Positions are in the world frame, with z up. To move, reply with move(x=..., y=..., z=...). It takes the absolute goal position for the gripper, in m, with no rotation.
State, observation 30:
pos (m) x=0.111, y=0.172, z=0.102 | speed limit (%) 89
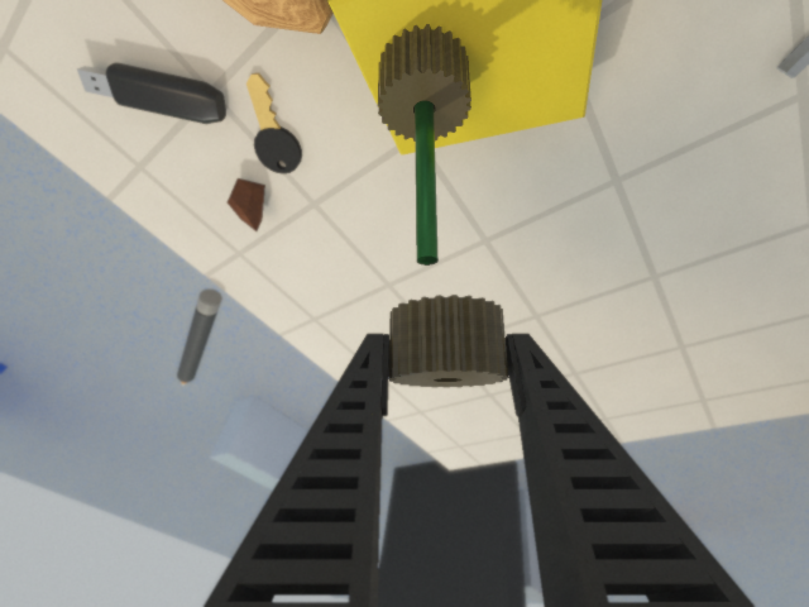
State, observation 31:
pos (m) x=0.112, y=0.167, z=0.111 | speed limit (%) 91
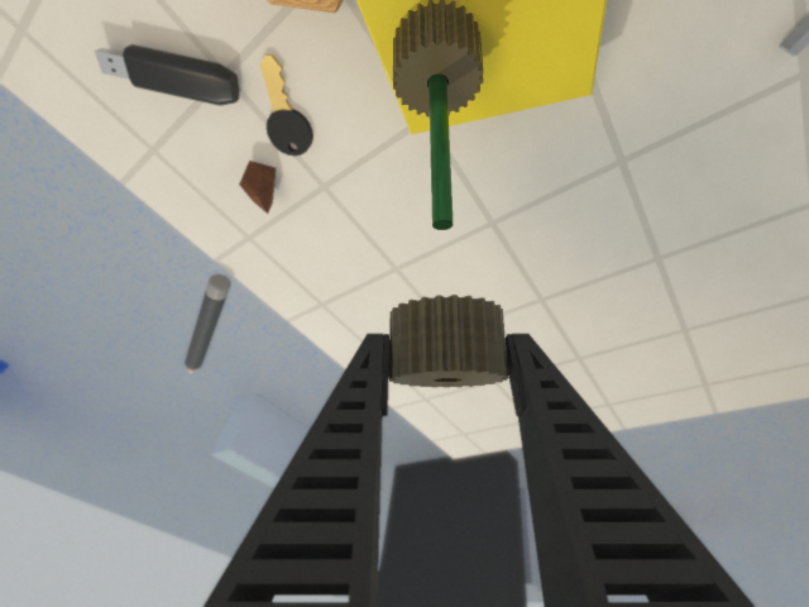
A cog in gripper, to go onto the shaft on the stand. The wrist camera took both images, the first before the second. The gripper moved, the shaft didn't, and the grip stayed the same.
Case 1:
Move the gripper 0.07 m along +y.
move(x=0.112, y=0.237, z=0.111)
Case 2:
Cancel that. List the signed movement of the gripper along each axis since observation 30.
x=0.001, y=-0.005, z=0.009
